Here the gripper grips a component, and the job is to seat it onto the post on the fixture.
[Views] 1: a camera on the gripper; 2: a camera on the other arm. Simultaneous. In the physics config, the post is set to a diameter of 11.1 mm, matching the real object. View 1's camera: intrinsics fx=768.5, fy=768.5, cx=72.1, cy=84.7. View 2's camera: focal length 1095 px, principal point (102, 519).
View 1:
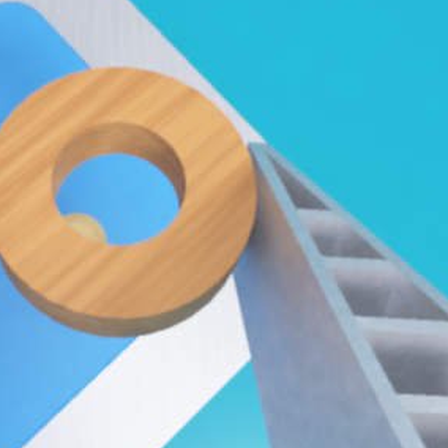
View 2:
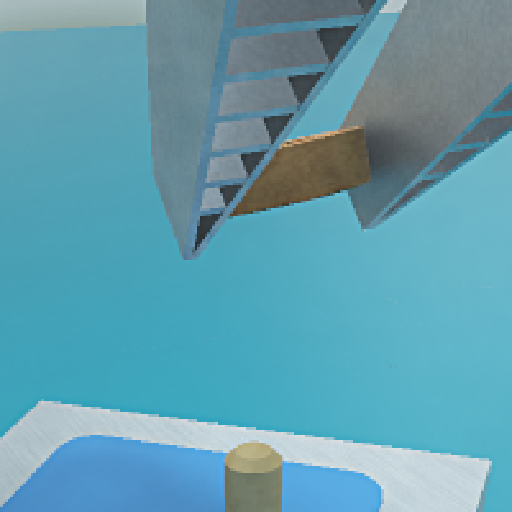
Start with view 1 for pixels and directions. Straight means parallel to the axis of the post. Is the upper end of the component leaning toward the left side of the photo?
Yes

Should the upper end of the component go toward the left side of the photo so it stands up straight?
No

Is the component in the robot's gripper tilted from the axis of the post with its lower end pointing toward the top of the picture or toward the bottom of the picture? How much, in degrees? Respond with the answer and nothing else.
Down, 15°

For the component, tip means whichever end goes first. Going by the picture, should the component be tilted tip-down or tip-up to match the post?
tip-up

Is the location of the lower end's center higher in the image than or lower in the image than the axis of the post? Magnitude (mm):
0 mm
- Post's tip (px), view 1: (77, 242)
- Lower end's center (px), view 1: (116, 209)
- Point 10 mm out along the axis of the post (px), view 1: (78, 236)
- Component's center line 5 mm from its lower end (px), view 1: (117, 193)
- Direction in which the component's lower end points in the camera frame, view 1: [0.03, 0.53, 0.85]
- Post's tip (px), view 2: (253, 450)
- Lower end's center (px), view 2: (274, 200)
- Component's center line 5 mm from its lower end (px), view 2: (269, 170)
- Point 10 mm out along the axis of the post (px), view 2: (253, 402)
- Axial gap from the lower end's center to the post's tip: 46 mm
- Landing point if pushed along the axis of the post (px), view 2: (271, 446)
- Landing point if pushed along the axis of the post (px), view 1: (98, 244)
